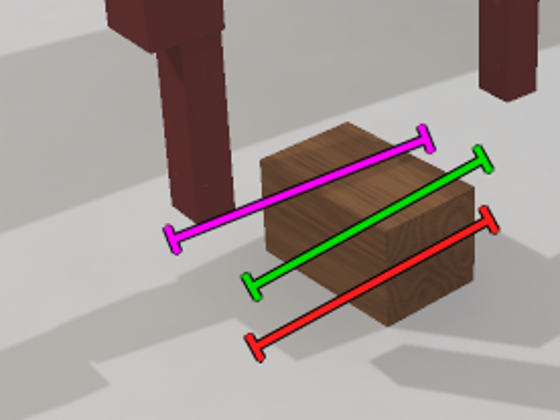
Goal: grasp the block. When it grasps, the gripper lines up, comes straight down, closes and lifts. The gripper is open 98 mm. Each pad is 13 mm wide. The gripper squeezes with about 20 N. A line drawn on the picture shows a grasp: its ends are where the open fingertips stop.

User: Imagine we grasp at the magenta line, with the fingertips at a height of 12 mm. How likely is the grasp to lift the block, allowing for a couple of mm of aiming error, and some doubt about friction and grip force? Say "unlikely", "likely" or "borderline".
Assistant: unlikely
